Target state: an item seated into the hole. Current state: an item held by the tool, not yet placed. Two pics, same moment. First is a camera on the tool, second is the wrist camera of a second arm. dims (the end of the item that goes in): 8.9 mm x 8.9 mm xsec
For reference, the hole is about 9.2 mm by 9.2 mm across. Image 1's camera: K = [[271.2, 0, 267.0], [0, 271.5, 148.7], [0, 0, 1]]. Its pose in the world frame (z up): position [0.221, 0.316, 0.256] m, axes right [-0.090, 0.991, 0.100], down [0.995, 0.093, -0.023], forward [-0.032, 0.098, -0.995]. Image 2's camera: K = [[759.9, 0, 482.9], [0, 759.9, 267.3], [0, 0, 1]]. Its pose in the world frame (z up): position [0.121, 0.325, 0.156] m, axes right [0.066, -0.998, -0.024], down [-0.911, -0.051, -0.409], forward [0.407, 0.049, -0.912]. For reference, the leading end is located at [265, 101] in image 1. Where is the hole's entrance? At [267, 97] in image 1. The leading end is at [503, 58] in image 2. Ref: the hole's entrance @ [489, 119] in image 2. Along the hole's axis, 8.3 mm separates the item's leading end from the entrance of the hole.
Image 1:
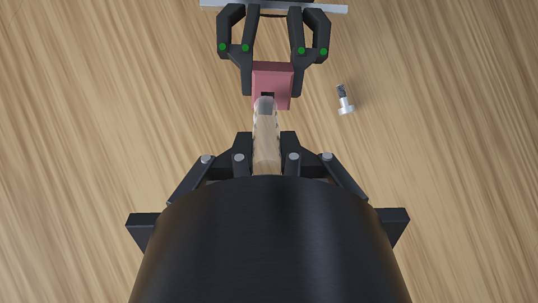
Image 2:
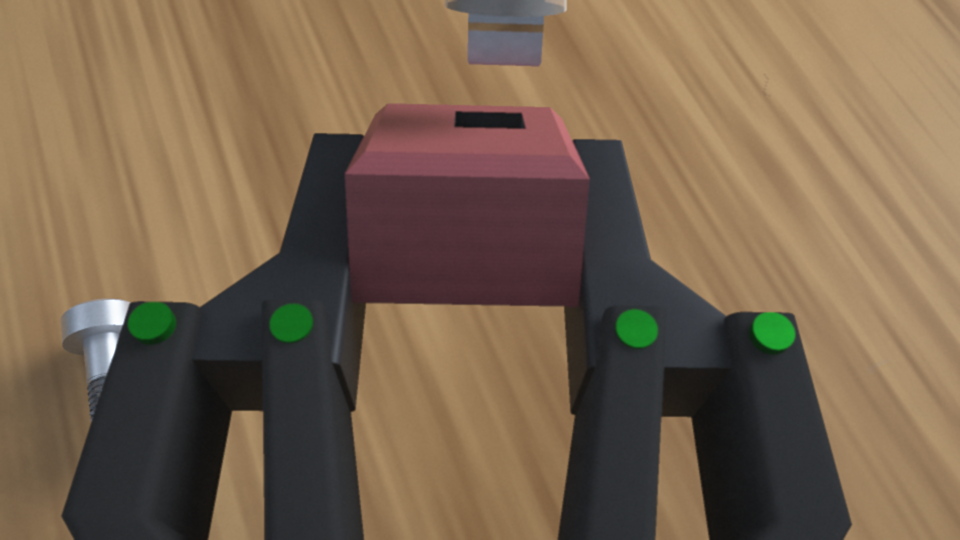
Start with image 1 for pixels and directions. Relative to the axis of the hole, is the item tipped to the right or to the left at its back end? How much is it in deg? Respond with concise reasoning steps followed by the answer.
Leading end at [265, 101]
50 mm back along its center line: [266, 147]
If it were straight, that would be at [266, 151]
The difference has a component of 0.1 px to the right
At about 1.95 px/mm, that's 0.1 / 1.95 = 0.1 mm
Its back end leans asin(0.1 / 50) = 0° that way
=> 0 degrees

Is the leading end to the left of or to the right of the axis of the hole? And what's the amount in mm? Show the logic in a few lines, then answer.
Leading end at [265, 101], hole at [267, 97]
Gap along the axis ≈ 8.3 mm
Pushed straight in, it lands at [265, 95]
Its miss has a component of 2.0 px to the left
Scale that way ≈ 1.47 px/mm
Offset = 2.0 / 1.47 = 1.4 mm
=> Left, 1.4 mm

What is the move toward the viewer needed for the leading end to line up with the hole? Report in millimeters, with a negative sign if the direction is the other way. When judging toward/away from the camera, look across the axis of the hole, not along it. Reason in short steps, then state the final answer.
Image 1: leading end at [265, 101], hole at [267, 97]
Image 2: leading end at [503, 58], hole at [489, 119]
Let g be the gap along the axis, d the offset away from image 1's camera, and s the offset to the right in image 1
s ≈ -1.4 mm
In image 1 it looks 2.5 mm out along the axis: 0.49 g + 0.87 d + 0.01 s = 2.5
In image 2 it looks 7.7 mm out along the axis: 0.97 g + 0.23 d - 0.02 s = 7.7
Solving: g = 8.3 mm, d = -1.8 mm
=> -1.8

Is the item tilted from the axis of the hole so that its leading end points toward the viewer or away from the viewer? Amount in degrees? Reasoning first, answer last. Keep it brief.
If it were straight, the item would be seen about 30° from end-on
It's seen about 27° from end-on
Its back end leans 30 - 27 = 3° toward the viewer, so its leading end points away from the viewer
=> Away, 3 degrees

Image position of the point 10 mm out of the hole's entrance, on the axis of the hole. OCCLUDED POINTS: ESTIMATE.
[267, 105]

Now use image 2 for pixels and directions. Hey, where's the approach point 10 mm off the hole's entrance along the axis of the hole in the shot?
[491, 41]

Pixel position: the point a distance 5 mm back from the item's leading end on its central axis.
[505, 16]

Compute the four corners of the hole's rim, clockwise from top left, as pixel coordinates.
[455, 111], [521, 112], [526, 129], [453, 127]

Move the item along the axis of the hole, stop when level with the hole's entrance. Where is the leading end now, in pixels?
[501, 122]

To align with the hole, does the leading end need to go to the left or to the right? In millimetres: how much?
Left, 1.5 mm

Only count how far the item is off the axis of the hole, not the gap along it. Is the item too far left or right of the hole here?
right
